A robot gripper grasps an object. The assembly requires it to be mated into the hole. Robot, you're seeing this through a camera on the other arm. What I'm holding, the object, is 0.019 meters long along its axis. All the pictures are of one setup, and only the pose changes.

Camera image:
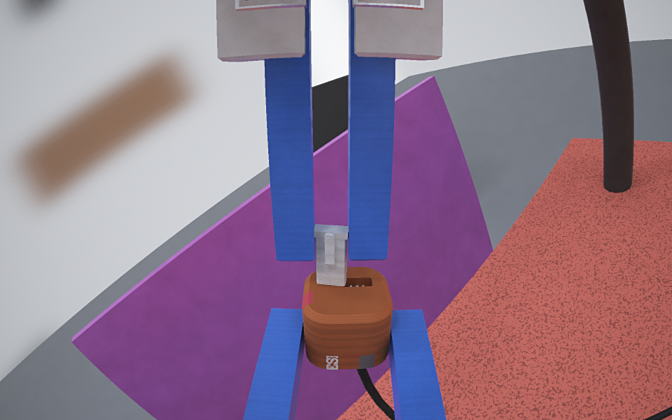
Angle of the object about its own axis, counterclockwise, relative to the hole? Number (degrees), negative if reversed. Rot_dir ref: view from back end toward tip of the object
-10
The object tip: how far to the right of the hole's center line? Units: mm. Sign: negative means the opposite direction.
-8
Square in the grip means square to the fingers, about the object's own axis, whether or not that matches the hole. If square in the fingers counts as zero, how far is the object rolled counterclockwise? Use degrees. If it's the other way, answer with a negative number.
-10
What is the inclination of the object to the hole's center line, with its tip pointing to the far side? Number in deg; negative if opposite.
0
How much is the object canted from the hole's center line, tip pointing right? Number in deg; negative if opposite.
0
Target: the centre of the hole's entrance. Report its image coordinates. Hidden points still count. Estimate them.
(357, 282)

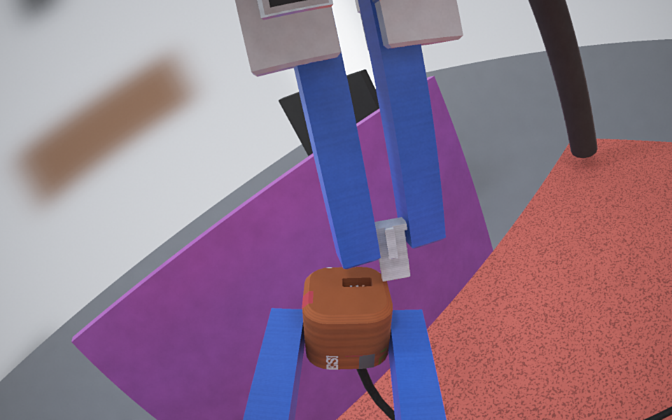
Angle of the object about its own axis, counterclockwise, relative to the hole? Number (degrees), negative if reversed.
-2
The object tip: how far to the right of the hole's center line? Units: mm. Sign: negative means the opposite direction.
+12
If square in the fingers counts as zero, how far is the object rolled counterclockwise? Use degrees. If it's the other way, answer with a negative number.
-13
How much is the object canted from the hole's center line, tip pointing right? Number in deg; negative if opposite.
+11
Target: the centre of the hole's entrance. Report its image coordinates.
(357, 282)

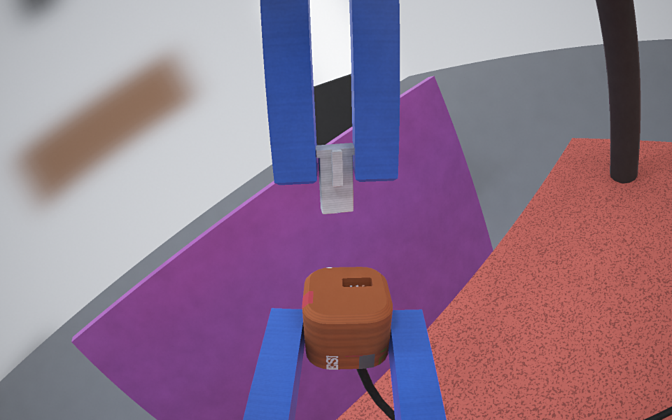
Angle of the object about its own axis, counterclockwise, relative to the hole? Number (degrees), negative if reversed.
+8
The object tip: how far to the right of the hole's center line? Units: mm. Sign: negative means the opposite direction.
-6
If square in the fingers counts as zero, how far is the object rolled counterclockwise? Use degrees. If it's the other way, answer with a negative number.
+8
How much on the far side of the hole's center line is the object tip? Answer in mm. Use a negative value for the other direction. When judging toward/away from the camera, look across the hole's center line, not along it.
-1
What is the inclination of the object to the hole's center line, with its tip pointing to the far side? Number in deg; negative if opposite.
+4
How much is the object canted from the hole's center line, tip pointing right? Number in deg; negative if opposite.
+1
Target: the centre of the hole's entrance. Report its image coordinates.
(357, 282)
